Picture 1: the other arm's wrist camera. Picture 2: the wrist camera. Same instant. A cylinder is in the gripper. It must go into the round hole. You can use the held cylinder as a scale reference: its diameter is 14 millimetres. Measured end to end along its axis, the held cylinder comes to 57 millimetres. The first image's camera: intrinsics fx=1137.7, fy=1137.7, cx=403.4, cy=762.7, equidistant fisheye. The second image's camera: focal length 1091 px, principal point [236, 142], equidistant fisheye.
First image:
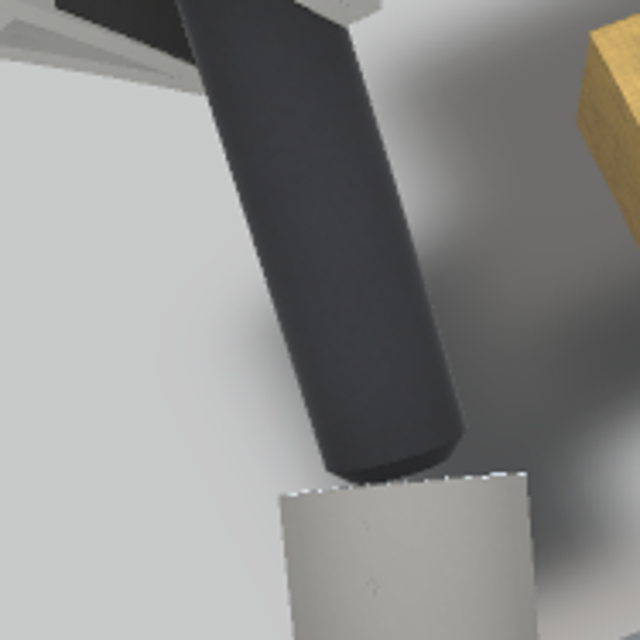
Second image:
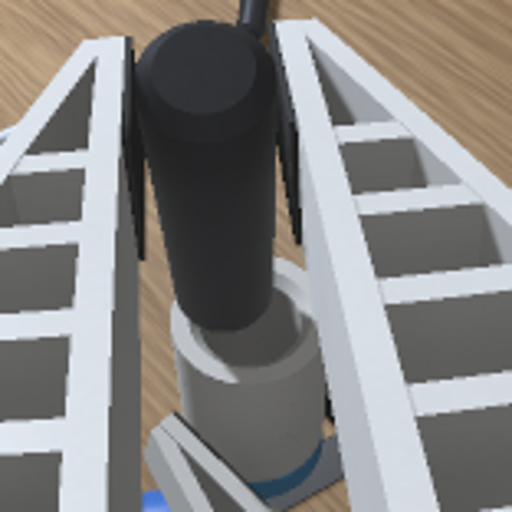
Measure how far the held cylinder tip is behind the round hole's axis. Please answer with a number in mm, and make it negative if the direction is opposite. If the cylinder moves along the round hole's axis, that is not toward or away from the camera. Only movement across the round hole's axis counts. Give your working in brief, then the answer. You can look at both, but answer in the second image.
The second image: tip at [224, 290], round hole at [250, 316]
The first image: tip at [401, 467], round hole at [402, 482]
Let g be the gap along the axis, d the offset away from the second image's camera, and s the offset to the right in the second image
s ≈ -3.4 mm
In the second image it looks 3.8 mm out along the axis: 0.58 g + 0.81 d + 0.02 s = 3.8
In the first image it looks 1.5 mm out along the axis: 1.0 g + 0.01 d - 0.01 s = 1.5
Solving: g = 1.4 mm, d = 3.8 mm
Answer: 3.8

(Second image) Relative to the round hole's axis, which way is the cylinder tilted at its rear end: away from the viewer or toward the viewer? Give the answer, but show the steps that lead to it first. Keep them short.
If it were straight, the cylinder would be seen about 37° from end-on
It's seen about 21° from end-on
Its rear end leans 37 - 21 = 16° toward the viewer, so its tip points away from the viewer
Answer: Toward

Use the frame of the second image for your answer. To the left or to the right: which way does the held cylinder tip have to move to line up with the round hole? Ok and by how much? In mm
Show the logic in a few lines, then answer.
Tip at [224, 290], round hole at [250, 316]
Gap along the axis ≈ 1.5 mm
Pushed straight in, it lands at [224, 296]
Its miss has a component of 24.1 px to the left
Scale that way ≈ 7.06 px/mm
Offset = 24.1 / 7.06 = 3.4 mm
Answer: Right, 3.4 mm
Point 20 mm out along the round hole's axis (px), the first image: [382, 267]
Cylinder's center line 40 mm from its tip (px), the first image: [278, 66]
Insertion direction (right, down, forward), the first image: [0.09, 0.96, 0.25]
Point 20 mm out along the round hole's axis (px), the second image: [246, 223]
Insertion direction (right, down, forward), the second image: [0.03, 0.70, 0.71]
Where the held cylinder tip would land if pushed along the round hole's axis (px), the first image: [403, 482]
